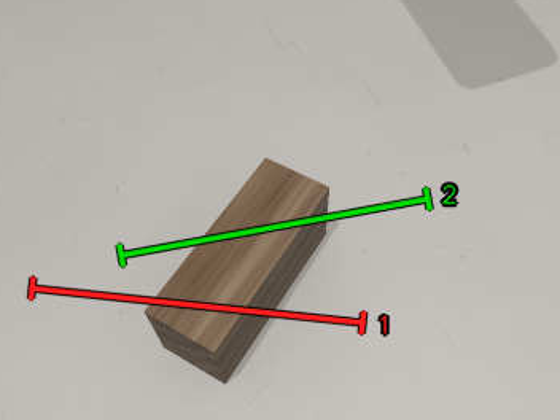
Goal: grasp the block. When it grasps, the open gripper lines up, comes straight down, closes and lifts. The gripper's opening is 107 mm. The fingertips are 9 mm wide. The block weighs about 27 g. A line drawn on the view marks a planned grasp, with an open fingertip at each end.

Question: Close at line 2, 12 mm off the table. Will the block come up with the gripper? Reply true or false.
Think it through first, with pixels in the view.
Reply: Open fingertips: [121, 255] and [427, 198]
Way in: clear.
The fingers overlap it by 16 mm from their tips.
Width at the pads: 37 mm
Once gripped, the pads press on it about 10° from head-on.
Weight: about 27 g
Center of mass: [246, 268], 20 mm horizontally from the middle of where it's gripped
The pads can hold that.
Answer: true
